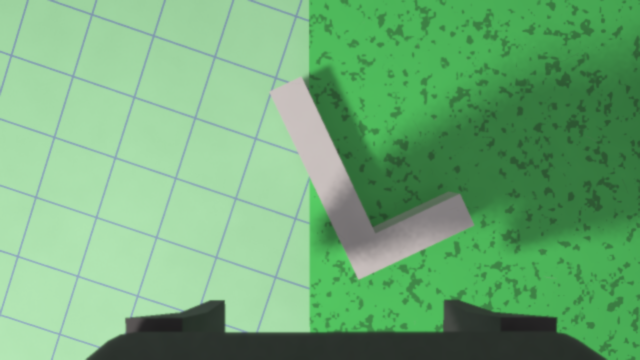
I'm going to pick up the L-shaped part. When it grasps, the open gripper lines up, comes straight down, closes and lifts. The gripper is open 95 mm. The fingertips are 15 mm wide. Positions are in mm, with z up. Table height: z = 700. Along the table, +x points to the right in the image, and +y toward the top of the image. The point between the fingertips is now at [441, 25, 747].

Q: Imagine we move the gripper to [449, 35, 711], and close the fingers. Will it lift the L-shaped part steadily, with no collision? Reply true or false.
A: false

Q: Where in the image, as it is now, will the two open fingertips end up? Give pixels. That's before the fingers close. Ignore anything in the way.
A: [257, 268] and [434, 268]
